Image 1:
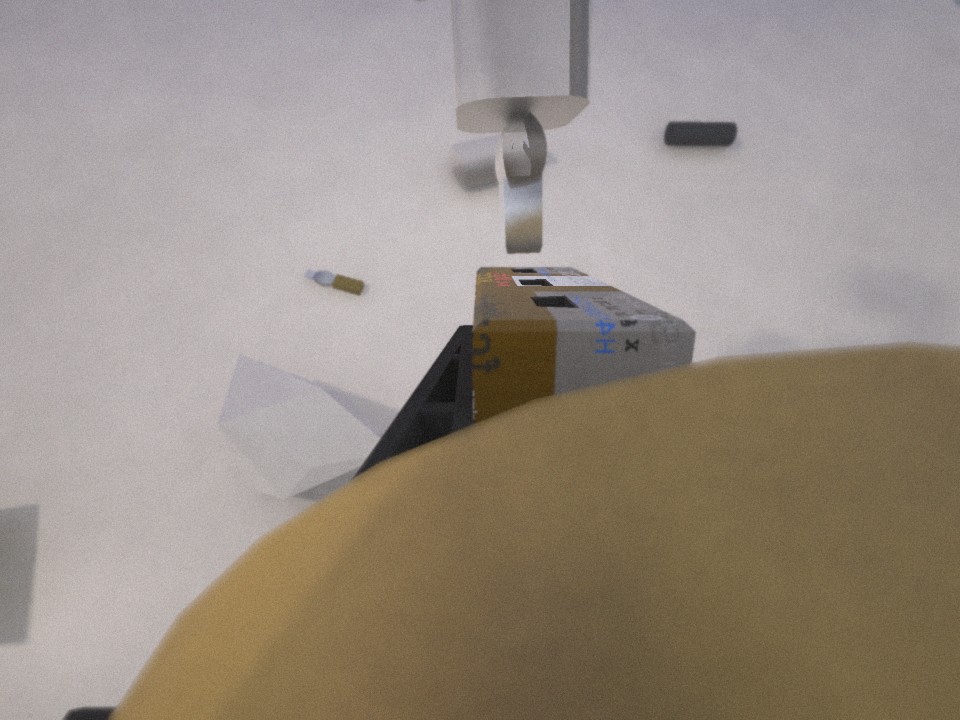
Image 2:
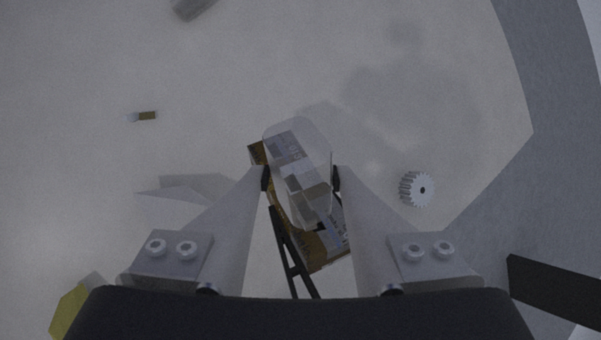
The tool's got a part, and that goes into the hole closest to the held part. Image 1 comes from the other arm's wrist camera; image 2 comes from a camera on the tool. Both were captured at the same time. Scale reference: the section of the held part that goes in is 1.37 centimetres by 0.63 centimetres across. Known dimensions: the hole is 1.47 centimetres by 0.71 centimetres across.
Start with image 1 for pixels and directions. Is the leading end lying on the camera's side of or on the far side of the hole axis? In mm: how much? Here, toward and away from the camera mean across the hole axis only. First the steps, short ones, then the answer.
Image 1: leading end at (520, 251), hole at (552, 301)
Image 2: leading end at (306, 222), hole at (314, 221)
Let g be the gap along the axis, d the offset away from image 1's camera, and s the offset to the right in image 1
s ≈ -6.6 mm
In image 1 it looks 9.1 mm out along the axis: 0.99 g + 0.16 d + 0.01 s = 9.1
In image 2 it looks -0.4 mm out along the axis: 0.46 g + 0.83 d + 0.32 s = -0.4
Solving: g = 9.8 mm, d = -3.4 mm
So: 3.4 mm to the camera's side
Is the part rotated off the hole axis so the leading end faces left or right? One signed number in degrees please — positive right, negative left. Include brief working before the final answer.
Leading end at (520, 251)
30 mm back along its center line: (516, 71)
If it were straight, that would be at (524, 70)
The difference has a component of 7.6 px left
At about 5.9 px/mm, that's 7.6 / 5.9 = 1.3 mm
Its tail end leans asin(1.3 / 30) = 2° that way, so its leading end points right
So: 2
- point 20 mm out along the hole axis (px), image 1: (557, 195)
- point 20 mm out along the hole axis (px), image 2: (315, 204)
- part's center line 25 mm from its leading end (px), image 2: (303, 199)
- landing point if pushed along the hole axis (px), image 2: (306, 229)
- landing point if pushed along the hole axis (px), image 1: (518, 303)
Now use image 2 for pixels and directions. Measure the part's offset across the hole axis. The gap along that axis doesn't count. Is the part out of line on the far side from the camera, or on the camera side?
On the camera side, 5.5 mm.
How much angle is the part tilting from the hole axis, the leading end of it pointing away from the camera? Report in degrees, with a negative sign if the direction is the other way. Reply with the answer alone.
1
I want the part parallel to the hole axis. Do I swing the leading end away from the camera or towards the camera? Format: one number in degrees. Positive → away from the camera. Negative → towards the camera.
-1
